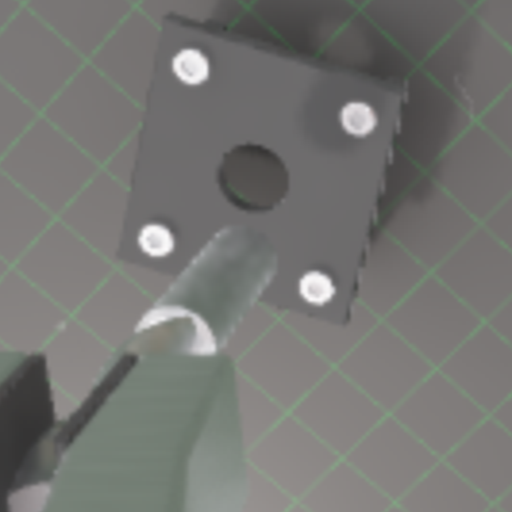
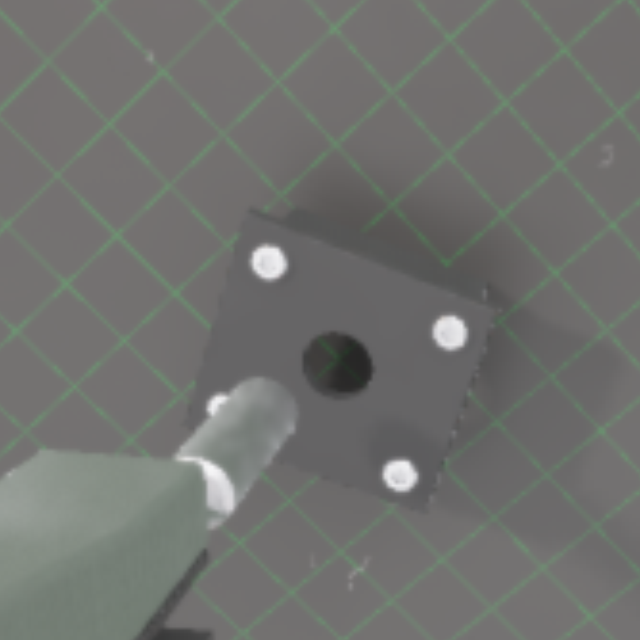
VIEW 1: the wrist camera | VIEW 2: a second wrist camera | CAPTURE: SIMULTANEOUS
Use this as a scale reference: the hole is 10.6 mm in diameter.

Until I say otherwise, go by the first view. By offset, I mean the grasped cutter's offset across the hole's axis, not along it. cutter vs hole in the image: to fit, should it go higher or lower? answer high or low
high
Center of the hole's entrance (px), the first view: [253, 178]
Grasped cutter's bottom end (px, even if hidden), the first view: [244, 255]
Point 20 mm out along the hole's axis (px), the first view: [216, 219]
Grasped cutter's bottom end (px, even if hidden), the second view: [265, 408]
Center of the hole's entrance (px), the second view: [337, 366]
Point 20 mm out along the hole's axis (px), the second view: [305, 408]
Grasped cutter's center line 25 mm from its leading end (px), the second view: [214, 470]
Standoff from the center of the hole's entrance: 15.7 mm
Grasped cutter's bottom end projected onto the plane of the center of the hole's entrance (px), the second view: [292, 375]
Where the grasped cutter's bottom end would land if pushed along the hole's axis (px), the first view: [271, 222]
